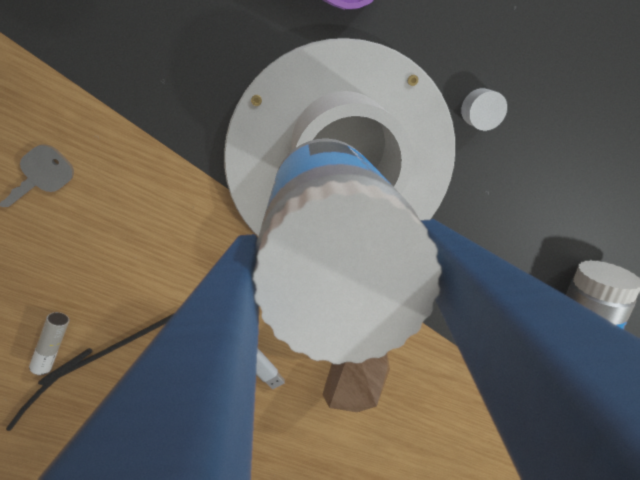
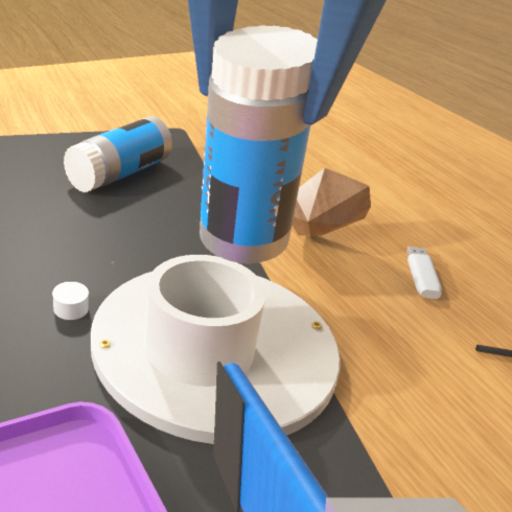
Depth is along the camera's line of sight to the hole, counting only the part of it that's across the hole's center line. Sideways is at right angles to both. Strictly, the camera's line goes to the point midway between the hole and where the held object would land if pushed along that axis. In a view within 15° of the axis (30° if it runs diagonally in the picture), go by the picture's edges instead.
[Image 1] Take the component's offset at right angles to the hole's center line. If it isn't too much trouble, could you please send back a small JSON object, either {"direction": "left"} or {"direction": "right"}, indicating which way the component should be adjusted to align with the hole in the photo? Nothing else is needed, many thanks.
{"direction": "right"}
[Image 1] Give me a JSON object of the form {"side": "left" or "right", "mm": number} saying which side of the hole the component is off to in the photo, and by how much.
{"side": "left", "mm": 16.4}
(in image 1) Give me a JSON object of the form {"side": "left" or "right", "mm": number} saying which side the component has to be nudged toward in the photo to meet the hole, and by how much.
{"side": "right", "mm": 16.4}
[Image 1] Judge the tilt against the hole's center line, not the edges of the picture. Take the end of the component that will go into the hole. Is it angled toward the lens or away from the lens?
Away from the lens
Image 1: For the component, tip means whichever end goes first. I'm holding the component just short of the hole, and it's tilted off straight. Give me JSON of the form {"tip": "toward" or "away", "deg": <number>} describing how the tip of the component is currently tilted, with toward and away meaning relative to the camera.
{"tip": "away", "deg": 8}
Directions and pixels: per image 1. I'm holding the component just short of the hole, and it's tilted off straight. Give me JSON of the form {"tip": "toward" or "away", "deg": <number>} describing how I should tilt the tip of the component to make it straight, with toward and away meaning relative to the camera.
{"tip": "toward", "deg": 8}
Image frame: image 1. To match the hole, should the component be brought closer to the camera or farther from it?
Farther
